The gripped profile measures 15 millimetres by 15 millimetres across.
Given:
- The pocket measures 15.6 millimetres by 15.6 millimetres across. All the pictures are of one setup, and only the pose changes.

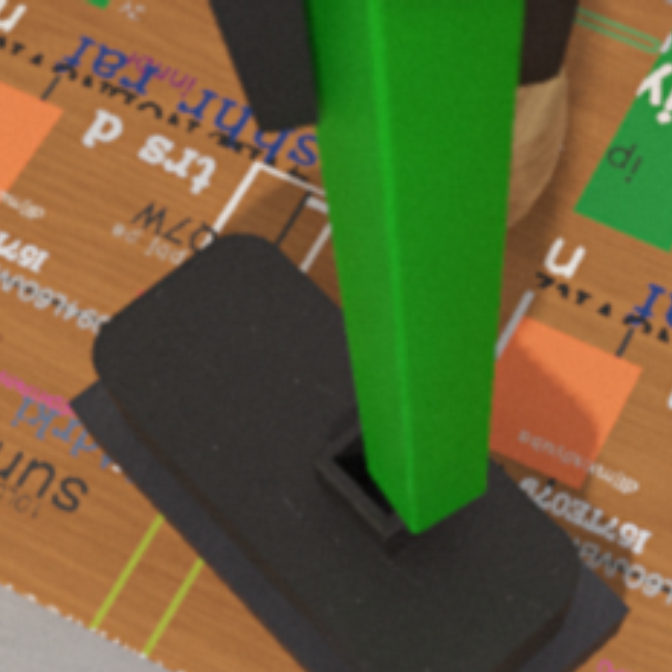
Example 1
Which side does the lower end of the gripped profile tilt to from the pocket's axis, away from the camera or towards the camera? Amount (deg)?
1° towards
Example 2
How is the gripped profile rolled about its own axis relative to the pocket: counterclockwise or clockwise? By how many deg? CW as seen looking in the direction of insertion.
9° clockwise
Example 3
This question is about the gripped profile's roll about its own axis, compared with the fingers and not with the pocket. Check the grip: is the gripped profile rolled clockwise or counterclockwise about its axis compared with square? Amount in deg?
21° counterclockwise
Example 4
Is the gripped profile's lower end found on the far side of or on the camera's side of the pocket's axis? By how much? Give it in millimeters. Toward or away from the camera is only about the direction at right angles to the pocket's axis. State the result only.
8.8 mm to the camera's side
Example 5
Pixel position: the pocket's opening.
(391, 460)
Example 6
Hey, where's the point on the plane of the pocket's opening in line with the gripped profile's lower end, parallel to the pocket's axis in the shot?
(428, 503)
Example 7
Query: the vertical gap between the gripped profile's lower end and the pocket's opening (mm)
10.1

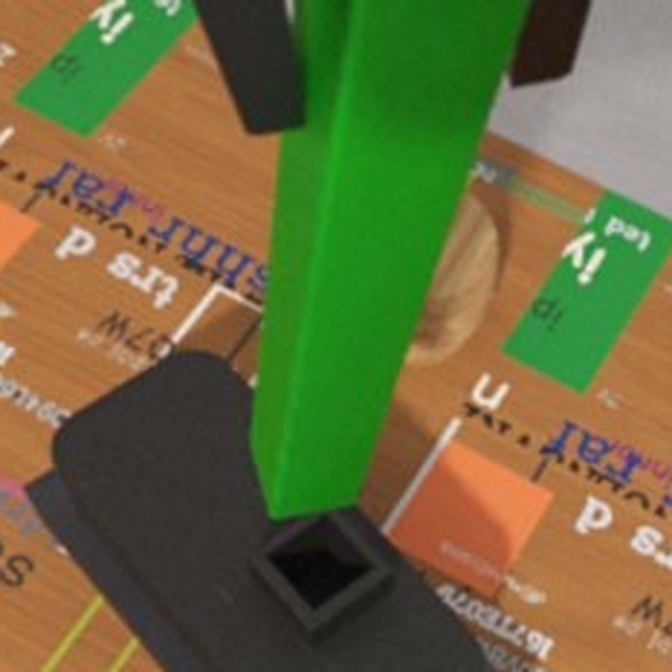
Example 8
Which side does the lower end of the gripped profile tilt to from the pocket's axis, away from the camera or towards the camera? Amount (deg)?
6° away
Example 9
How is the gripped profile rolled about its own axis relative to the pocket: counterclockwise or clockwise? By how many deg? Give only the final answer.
23° clockwise
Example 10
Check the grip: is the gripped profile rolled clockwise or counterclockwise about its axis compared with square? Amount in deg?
4° counterclockwise
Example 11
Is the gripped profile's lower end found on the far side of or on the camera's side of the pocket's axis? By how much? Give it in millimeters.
0.5 mm to the camera's side
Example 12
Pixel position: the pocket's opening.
(320, 561)
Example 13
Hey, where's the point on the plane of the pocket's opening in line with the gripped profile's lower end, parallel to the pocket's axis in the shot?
(312, 564)
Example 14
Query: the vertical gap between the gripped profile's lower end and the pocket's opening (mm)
35.7

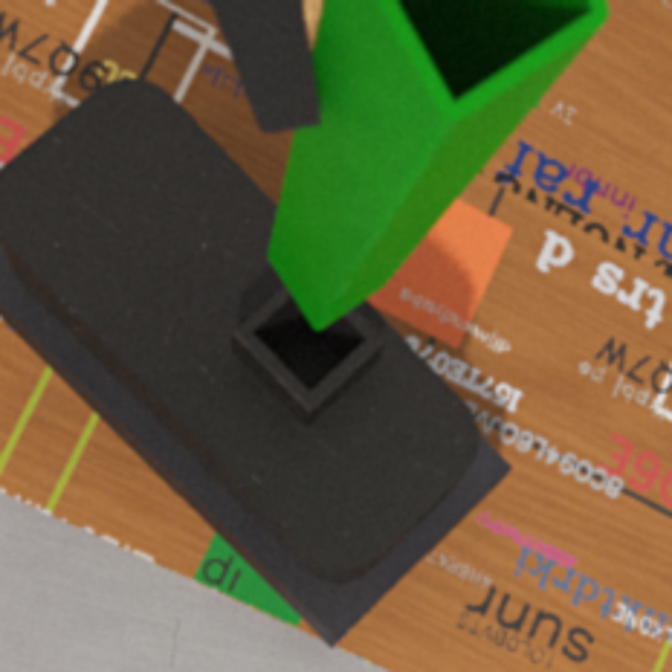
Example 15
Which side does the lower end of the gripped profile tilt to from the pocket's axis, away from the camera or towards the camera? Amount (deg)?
14° away
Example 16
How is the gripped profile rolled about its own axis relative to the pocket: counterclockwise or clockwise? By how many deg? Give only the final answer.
9° clockwise
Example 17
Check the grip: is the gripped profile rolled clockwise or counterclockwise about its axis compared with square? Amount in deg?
22° counterclockwise
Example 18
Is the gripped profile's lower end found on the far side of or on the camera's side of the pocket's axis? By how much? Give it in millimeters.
1.6 mm to the far side
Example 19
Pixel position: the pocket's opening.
(309, 335)
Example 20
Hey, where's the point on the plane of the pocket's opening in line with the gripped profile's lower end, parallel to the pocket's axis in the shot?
(317, 329)
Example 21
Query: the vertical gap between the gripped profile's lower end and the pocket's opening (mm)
26.0

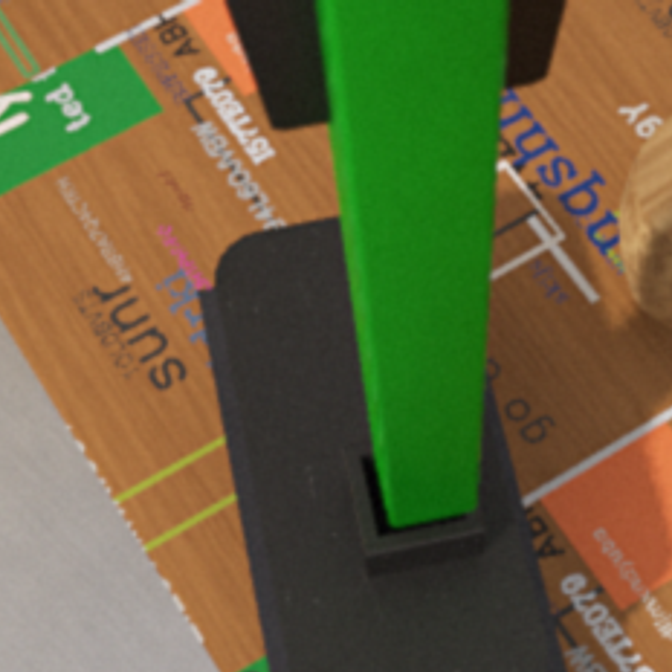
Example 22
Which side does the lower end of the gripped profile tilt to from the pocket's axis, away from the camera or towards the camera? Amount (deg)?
0°
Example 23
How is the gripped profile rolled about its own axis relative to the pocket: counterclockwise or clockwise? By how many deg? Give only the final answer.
0°
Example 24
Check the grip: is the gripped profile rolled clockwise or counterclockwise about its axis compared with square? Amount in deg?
0°
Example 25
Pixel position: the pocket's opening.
(412, 487)
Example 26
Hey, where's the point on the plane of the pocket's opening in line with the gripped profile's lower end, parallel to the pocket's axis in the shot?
(425, 486)
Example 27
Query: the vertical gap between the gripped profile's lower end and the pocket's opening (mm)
3.1
